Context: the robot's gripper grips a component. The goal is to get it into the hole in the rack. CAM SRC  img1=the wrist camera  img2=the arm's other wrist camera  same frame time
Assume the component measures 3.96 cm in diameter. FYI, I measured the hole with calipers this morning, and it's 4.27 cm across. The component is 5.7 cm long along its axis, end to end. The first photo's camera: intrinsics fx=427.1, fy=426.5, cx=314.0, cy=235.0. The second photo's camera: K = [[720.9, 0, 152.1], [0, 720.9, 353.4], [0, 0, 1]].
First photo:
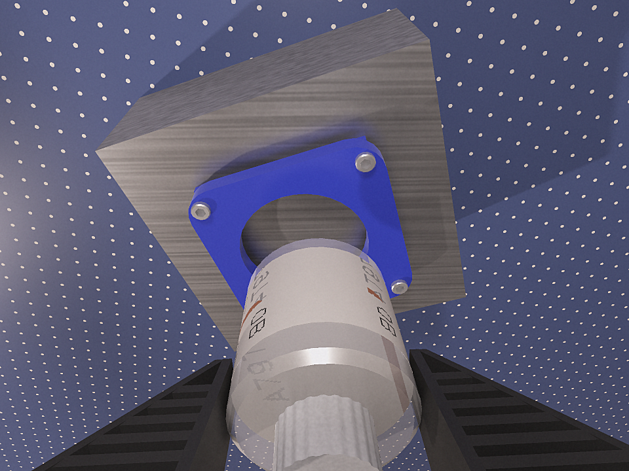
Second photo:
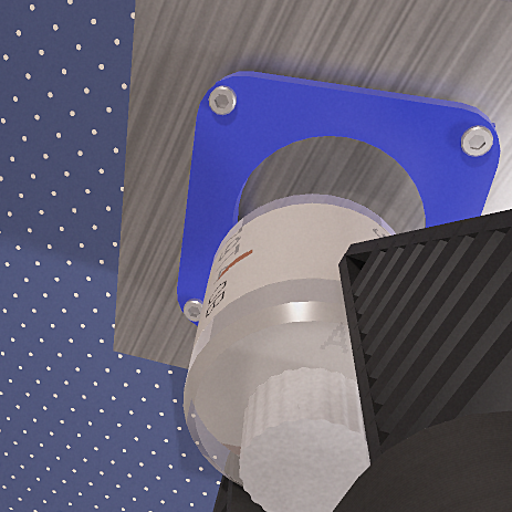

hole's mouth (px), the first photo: x=304, y=248
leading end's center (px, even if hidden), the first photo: x=316, y=294
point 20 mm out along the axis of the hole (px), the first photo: x=305, y=291
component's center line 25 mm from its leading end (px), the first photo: x=320, y=356
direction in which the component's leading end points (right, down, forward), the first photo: [-0.03, -0.48, 0.88]
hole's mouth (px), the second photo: x=325, y=231
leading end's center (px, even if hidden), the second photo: x=307, y=282
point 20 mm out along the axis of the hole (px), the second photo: x=314, y=265
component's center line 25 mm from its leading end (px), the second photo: x=308, y=349
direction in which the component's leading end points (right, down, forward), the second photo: [0.17, -0.55, 0.82]
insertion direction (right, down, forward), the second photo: [0.31, -0.49, 0.82]
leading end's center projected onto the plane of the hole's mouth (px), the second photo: x=319, y=244
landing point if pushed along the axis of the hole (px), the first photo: x=314, y=247

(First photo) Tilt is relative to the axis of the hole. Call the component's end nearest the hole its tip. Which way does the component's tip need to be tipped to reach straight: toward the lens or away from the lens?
Toward the lens, by 8.7°.

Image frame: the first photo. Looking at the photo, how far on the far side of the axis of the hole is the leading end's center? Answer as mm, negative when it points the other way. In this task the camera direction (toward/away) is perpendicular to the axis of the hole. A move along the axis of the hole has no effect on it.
0
